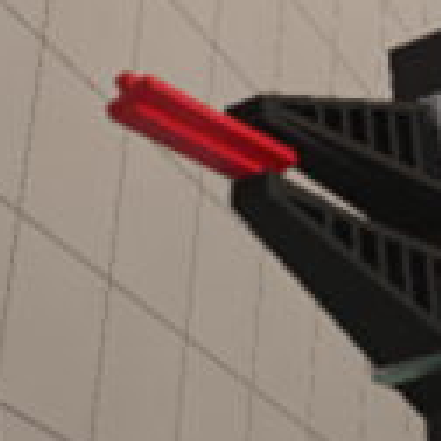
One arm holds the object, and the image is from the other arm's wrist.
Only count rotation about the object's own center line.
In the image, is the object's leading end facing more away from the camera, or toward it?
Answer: toward
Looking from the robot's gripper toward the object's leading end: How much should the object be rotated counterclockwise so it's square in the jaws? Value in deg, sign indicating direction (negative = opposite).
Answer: +19
